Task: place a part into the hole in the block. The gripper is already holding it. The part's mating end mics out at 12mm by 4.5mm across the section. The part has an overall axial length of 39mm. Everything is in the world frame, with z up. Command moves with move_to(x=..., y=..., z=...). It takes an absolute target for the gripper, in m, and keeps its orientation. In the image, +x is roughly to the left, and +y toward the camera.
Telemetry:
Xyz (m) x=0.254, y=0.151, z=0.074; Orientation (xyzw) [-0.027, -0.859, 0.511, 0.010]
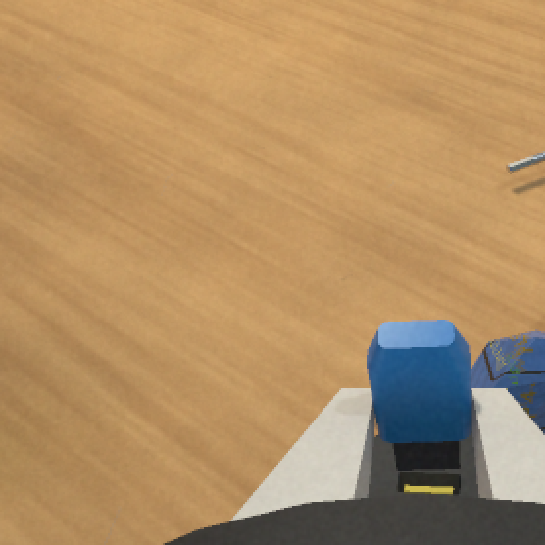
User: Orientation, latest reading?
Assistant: [-0.027, -0.859, 0.511, 0.010]
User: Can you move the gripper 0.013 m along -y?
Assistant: move_to(x=0.254, y=0.138, z=0.074)
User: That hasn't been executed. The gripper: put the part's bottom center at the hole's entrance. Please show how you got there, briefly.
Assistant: Now at x=0.254, y=0.151, z=0.074
Move by x=0.000, y=0.000, z=-0.008
x: 0.254 + 0.000 = 0.254
y: 0.151 + 0.000 = 0.151
z: 0.074 - 0.008 = 0.066
So: move_to(x=0.254, y=0.151, z=0.066)
